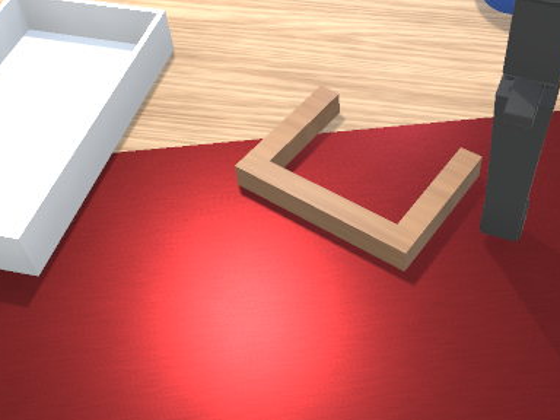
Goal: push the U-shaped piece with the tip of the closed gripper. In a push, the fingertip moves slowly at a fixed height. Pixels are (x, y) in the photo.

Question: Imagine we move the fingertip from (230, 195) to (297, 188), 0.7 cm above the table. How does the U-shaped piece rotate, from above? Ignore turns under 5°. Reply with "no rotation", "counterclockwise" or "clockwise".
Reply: clockwise
